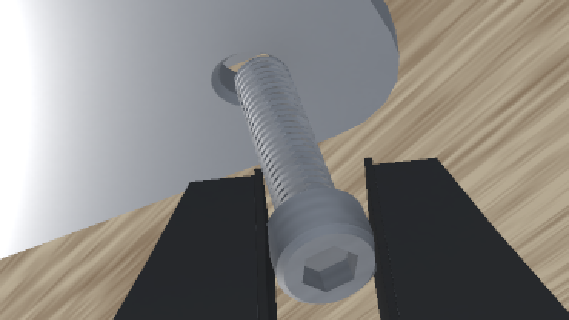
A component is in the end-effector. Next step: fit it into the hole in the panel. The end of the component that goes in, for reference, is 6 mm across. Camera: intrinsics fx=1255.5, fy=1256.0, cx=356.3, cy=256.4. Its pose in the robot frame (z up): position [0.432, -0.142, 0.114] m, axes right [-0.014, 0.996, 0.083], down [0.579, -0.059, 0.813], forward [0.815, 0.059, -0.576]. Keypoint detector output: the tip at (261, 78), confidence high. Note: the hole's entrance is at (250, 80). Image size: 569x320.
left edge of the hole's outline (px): (219, 81)
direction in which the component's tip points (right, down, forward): [-0.25, -0.65, 0.71]
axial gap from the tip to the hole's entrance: 2 mm
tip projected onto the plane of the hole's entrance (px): (261, 64)
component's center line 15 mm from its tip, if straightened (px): (268, 192)
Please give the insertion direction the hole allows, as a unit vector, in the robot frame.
[0.00, 0.00, -1.00]
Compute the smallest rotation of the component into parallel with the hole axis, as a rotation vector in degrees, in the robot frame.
[10, 12, 0]
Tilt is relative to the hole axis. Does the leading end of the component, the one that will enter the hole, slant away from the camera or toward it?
away
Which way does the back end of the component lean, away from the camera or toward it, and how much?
Toward the camera, 12 degrees.
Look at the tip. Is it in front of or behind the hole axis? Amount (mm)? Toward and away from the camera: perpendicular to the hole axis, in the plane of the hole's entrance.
2 mm in front
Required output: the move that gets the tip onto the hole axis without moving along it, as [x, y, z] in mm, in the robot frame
[2.2, -1.2, 0.0]
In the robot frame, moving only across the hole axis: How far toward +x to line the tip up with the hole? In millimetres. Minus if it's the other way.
+2
